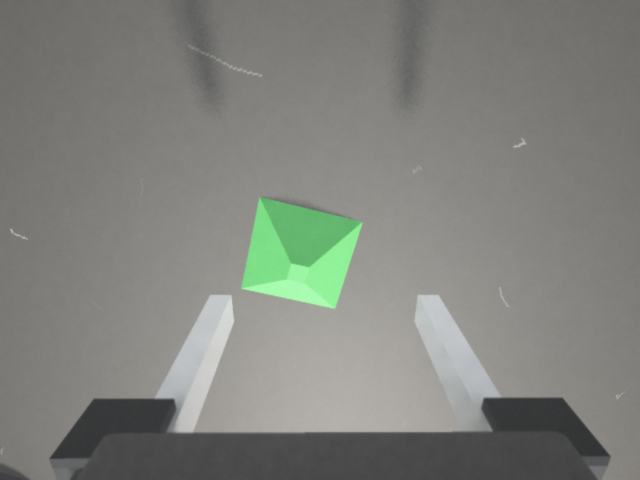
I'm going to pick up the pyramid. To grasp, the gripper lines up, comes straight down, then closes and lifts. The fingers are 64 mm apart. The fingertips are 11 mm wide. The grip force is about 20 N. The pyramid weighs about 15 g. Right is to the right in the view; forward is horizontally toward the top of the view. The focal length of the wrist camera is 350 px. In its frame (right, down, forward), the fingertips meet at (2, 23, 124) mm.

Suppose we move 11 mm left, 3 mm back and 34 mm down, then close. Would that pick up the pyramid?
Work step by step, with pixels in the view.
Open fingertips: (226, 269) and (370, 269)
Their height above the table: 16 mm
Way in: clear.
The fingers overlap it by 2 mm from their tips.
They meet a corner or a slope.
That's too steep for friction to hold.
Answer: No.

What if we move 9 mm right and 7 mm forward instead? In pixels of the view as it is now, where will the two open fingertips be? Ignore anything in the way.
(259, 288) and (444, 288)

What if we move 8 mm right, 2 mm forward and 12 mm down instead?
(260, 283) and (427, 283)

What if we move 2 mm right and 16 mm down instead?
(246, 284) and (409, 284)

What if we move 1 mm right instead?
(237, 306) and (418, 306)
